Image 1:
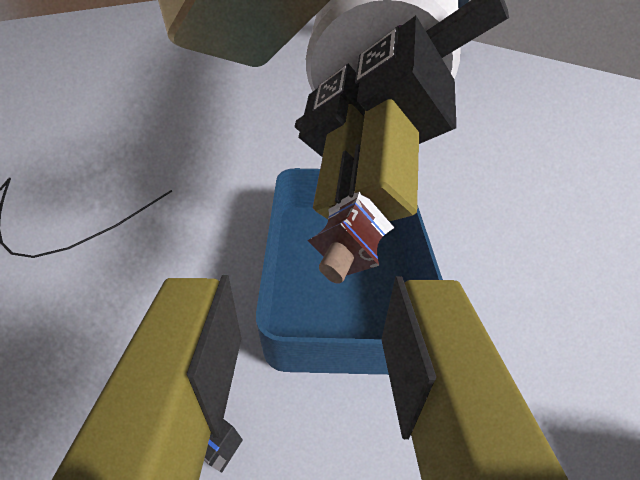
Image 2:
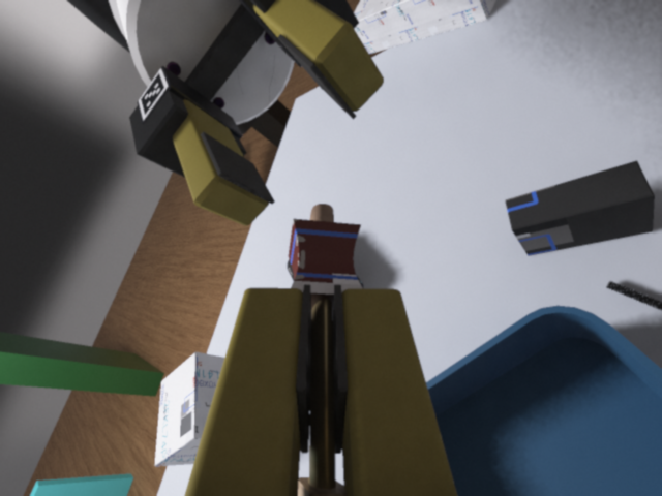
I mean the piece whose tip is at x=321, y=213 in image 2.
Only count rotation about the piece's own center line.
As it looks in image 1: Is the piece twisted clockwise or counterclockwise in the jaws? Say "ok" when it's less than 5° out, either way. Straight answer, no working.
counterclockwise
